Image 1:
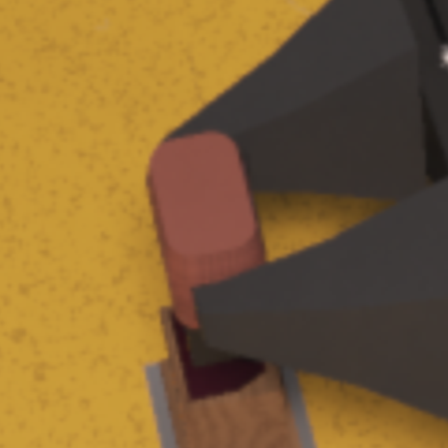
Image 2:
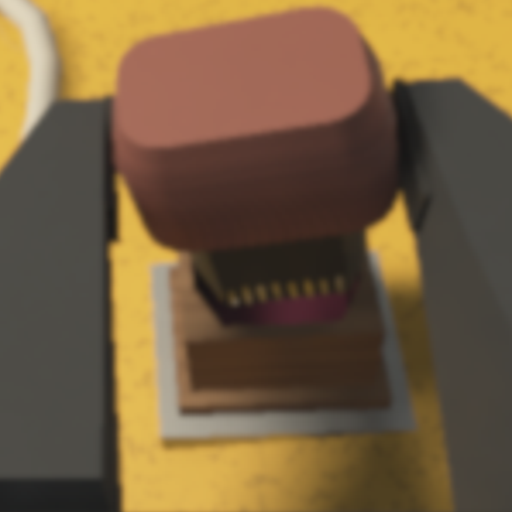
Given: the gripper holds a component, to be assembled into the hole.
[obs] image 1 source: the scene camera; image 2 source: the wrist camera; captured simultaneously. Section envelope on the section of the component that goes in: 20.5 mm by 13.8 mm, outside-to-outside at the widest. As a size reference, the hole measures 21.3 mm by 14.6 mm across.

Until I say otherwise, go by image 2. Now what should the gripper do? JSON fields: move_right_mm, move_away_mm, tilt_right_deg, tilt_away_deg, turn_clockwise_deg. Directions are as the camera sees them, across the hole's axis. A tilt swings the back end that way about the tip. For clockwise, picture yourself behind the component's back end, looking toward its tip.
{"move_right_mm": -0.6, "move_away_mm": 1.5, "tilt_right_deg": 7, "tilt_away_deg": 1, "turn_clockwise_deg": 0}
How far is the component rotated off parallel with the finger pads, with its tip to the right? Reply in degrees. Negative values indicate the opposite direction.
+10
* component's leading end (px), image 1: (221, 311)
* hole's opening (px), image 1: (219, 348)
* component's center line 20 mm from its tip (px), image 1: (210, 246)
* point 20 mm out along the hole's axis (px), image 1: (205, 274)
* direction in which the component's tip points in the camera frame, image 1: [-0.01, 0.49, 0.87]
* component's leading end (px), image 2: (279, 248)
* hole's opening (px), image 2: (274, 273)
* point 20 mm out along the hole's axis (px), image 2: (275, 191)
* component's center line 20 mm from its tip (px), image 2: (257, 160)
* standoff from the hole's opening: 9.3 mm
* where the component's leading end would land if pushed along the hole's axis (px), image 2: (278, 283)
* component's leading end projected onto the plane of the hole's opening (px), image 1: (227, 344)
